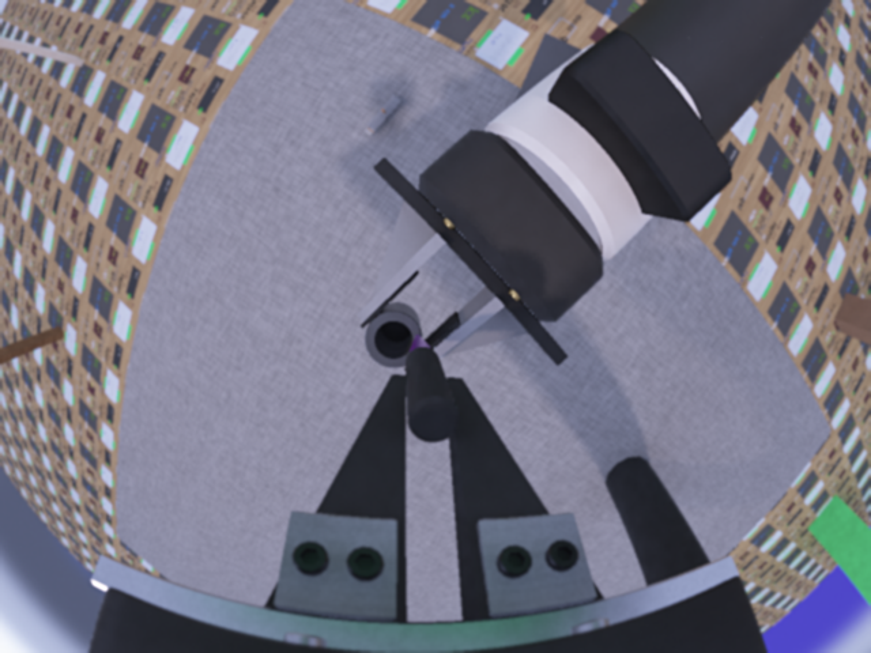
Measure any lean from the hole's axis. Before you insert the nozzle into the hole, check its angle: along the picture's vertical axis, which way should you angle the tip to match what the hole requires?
Down

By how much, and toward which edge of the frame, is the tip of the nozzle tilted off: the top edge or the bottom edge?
2° toward the top edge

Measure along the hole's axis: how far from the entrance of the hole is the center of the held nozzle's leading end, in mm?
Can't tell exactly when looking along the axis: probably 0 to 7 mm. A side view would settle it.

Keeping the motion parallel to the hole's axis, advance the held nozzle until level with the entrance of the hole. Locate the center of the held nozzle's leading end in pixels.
(417, 336)

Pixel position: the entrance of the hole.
(393, 340)

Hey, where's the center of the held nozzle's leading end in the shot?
(417, 336)

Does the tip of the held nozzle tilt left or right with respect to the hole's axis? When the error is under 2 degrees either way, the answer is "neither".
neither

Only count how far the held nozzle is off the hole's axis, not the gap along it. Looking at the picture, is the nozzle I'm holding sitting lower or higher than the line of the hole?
higher

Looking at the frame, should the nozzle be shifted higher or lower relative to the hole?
Lower

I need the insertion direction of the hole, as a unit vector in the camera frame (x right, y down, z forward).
[-0.06, -0.13, 0.99]

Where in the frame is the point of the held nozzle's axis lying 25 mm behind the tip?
(421, 353)

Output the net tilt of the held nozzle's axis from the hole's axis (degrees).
3
